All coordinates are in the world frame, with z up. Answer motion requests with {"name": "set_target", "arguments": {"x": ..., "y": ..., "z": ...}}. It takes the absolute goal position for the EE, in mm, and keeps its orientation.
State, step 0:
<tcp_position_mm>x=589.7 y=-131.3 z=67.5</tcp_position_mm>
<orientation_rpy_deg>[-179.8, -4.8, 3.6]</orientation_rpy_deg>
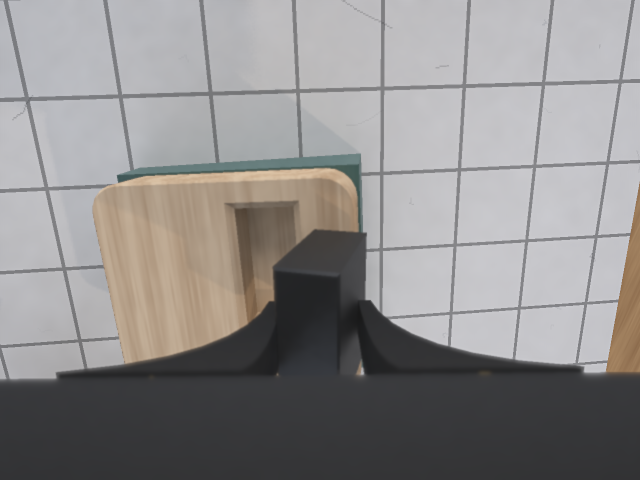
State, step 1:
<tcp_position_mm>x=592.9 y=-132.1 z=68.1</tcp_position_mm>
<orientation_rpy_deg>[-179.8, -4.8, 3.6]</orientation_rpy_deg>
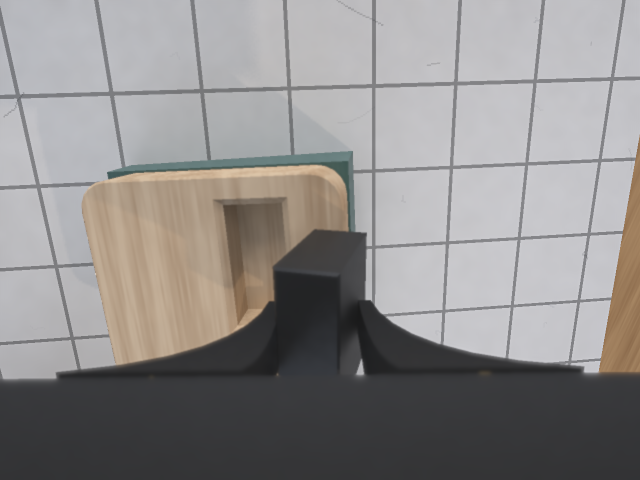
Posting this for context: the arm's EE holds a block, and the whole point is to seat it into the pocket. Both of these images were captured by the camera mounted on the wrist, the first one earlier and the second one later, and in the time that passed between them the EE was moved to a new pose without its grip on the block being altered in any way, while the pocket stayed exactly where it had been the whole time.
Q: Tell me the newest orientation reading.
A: [-179.8, -4.8, 3.6]
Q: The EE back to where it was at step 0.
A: {"name": "set_target", "arguments": {"x": 589.7, "y": -131.3, "z": 67.5}}
